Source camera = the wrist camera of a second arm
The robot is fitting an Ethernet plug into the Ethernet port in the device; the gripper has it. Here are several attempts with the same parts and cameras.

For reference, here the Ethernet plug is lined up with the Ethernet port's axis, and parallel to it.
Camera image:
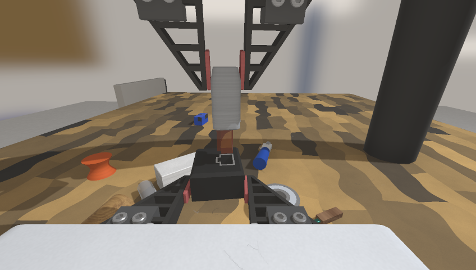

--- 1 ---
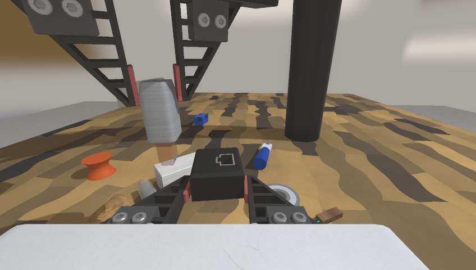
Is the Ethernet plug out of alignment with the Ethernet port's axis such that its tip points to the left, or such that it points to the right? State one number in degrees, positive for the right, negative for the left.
+1
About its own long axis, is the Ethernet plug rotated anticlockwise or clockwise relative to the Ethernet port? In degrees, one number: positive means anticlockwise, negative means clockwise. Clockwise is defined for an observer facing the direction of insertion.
-2
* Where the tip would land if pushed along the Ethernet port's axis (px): (170, 160)

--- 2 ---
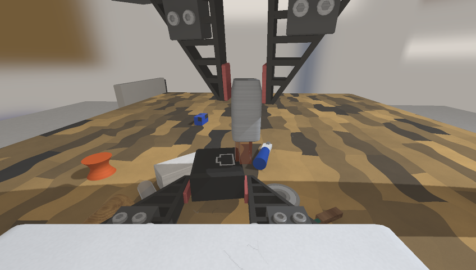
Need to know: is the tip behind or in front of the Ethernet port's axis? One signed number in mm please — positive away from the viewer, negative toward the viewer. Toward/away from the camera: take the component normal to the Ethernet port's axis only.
-2
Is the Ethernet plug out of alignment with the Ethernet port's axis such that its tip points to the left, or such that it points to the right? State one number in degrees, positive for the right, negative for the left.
0
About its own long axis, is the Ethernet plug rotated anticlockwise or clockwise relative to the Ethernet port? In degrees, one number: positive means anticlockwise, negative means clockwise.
-1
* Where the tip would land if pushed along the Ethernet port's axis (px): (244, 160)

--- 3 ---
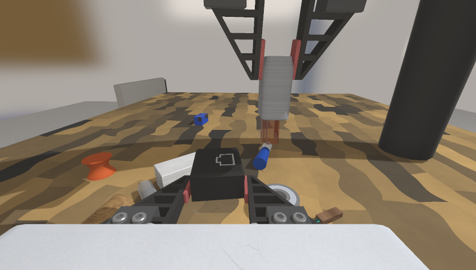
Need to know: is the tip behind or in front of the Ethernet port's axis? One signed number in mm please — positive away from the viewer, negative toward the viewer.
+4
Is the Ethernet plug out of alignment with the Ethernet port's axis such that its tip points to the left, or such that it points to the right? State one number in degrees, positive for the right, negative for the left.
0
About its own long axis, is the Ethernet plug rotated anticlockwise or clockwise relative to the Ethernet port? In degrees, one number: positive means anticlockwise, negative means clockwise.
-4
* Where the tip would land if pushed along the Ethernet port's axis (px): (268, 157)

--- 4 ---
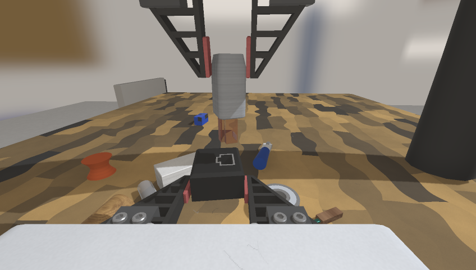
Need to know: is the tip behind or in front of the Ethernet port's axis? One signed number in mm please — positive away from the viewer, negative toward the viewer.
0
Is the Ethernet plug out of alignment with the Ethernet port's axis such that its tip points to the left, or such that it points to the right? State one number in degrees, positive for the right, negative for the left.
0
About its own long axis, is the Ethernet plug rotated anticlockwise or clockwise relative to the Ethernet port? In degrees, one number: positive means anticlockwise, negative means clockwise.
+14
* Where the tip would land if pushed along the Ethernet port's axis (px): (229, 158)

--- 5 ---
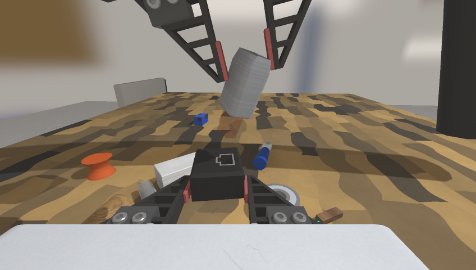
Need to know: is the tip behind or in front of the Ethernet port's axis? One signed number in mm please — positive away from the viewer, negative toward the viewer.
+4
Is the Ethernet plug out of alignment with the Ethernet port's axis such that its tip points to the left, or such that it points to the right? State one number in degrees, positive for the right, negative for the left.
-18
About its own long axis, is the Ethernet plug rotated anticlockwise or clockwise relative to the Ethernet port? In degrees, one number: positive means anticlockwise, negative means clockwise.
+22
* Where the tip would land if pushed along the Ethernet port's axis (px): (227, 155)

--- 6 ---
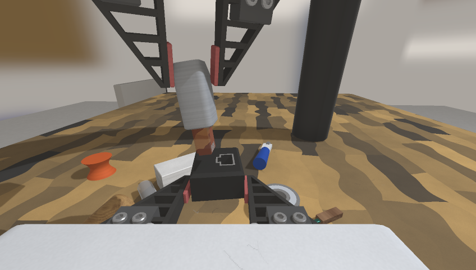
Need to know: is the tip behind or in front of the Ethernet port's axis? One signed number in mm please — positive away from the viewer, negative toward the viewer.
-6
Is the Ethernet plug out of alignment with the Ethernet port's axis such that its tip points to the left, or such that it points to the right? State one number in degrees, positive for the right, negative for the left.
+8
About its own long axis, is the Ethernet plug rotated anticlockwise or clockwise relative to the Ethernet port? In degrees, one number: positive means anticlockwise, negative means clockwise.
-9
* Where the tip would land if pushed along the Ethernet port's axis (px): (208, 165)

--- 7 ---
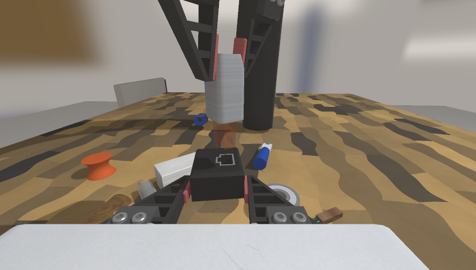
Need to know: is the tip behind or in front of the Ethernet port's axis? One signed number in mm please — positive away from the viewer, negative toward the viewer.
-6
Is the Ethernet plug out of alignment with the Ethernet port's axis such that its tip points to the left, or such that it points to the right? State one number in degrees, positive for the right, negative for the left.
0
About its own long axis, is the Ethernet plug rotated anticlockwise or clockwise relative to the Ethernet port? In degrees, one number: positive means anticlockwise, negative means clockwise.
+25
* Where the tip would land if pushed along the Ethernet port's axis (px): (225, 164)
